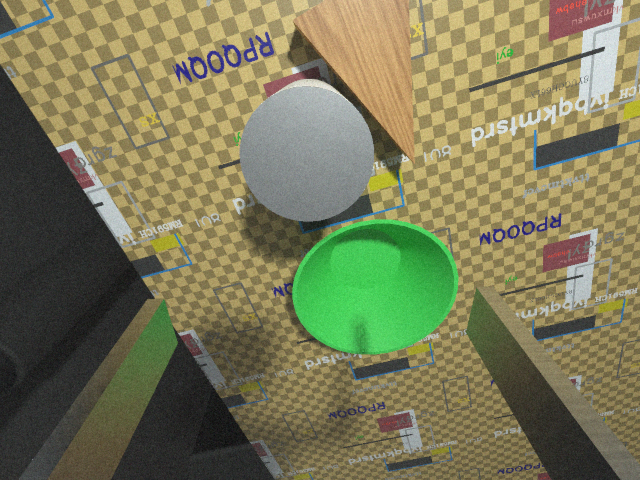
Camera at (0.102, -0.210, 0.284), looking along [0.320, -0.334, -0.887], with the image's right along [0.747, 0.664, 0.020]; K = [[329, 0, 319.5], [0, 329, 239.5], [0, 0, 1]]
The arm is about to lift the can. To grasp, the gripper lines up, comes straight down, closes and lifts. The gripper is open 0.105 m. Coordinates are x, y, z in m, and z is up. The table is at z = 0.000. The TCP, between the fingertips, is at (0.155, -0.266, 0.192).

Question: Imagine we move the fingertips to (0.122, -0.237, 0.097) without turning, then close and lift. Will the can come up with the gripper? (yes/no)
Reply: yes

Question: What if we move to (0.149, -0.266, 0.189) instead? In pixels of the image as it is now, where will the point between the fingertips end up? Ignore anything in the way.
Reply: (308, 298)

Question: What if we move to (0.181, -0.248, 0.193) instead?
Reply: (408, 323)

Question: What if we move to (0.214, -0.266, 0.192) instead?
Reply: (427, 386)

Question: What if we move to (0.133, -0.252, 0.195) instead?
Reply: (297, 257)

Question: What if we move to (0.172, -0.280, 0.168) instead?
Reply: (326, 316)

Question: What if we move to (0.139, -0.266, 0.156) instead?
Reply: (291, 239)

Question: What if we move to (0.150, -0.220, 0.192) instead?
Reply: (411, 214)

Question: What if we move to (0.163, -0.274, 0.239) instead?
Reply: (327, 478)
